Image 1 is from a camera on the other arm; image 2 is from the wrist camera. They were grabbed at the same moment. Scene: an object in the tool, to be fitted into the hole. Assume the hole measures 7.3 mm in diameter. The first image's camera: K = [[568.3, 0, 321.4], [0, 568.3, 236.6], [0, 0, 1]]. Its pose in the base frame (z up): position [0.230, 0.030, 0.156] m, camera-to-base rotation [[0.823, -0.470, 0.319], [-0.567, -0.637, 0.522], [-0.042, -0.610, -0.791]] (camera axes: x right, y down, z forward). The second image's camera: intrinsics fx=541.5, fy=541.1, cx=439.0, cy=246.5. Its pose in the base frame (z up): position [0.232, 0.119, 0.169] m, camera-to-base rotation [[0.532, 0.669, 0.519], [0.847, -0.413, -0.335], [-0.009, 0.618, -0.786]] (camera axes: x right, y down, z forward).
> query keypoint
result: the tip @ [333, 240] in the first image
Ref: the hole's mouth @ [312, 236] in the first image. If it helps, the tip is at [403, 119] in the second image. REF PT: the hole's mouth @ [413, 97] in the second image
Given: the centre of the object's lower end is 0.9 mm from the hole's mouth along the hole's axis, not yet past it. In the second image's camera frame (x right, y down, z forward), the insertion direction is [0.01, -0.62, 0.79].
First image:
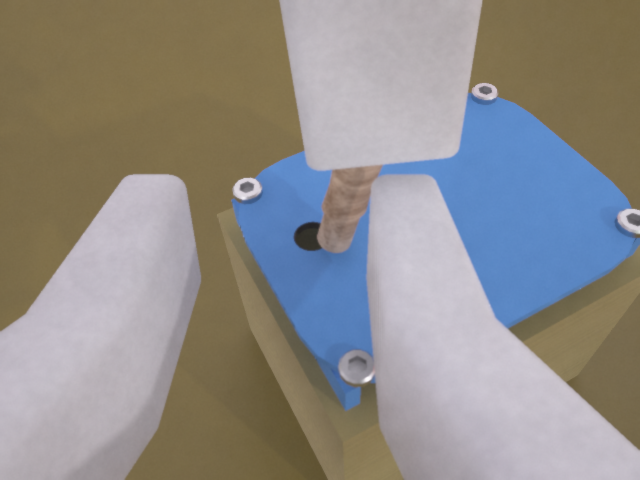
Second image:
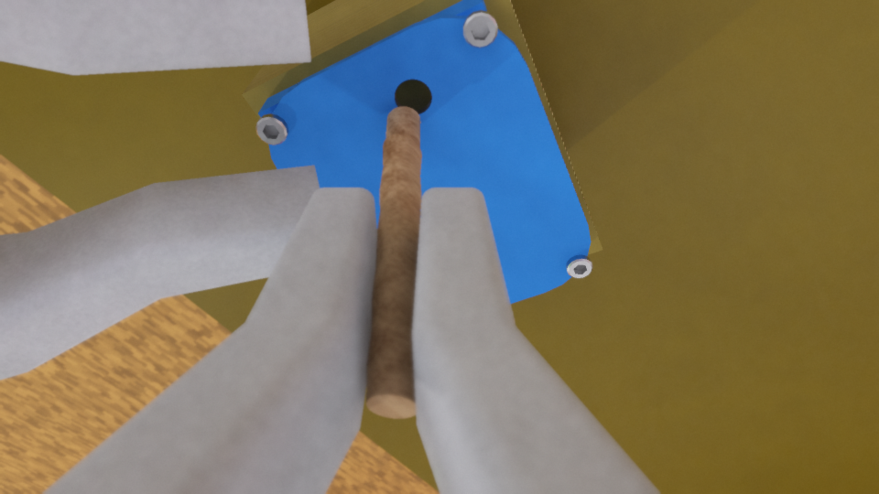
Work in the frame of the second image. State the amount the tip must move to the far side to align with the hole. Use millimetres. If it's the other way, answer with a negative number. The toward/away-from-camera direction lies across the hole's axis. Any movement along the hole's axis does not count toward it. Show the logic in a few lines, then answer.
The second image: tip at [403, 119], hole at [413, 97]
The first image: tip at [333, 240], hole at [312, 236]
Let g be the gap along the axis, d the offset away from the second image's camera, and s the offset to the right in the second image
s ≈ -1.3 mm
In the second image it looks 4.5 mm out along the axis: 0.39 g + 0.92 d + 0.01 s = 4.5
In the first image it looks -1.2 mm out along the axis: 0.61 g - 0.15 d + 0.77 s = -1.2
Solving: g = 0.8 mm, d = 4.6 mm
So: -4.6
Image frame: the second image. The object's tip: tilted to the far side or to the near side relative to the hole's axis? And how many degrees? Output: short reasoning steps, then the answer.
If it were straight, the object would be seen about 25° from end-on
It's seen about 38° from end-on
Its tail end leans 38 - 25 = 13° to the far side, so its tip points to the near side
So: Near side, 13°
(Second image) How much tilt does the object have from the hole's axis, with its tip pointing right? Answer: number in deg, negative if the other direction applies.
-4
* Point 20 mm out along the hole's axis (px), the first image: [305, 165]
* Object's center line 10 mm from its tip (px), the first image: [344, 206]
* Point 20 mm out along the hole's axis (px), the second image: [407, 144]
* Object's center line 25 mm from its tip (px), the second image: [400, 209]
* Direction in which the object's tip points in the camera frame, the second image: [-0.02, -0.78, 0.63]
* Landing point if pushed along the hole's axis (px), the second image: [404, 117]
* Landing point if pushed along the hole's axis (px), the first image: [334, 242]
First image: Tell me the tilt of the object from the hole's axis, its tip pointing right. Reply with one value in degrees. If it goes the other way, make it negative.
-13
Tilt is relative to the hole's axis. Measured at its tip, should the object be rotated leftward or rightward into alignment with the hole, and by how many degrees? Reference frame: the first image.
Rightward, 13°
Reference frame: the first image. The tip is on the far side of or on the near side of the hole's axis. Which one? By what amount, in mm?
Near side, 2.0 mm
